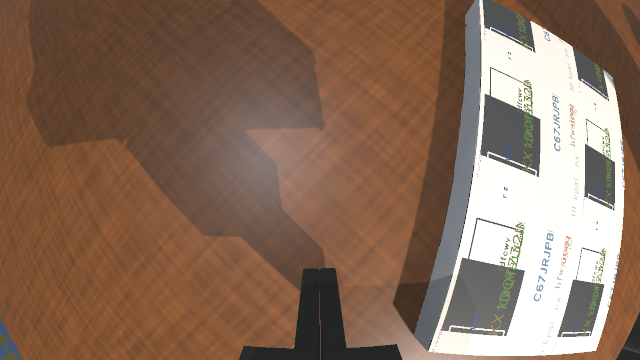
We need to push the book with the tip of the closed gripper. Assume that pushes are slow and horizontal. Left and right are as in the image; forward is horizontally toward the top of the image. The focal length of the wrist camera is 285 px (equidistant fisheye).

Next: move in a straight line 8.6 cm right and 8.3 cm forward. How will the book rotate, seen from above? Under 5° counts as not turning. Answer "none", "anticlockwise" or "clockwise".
clockwise

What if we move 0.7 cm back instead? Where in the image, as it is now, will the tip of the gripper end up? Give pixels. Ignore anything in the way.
[319, 300]

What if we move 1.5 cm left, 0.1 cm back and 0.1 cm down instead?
[283, 286]
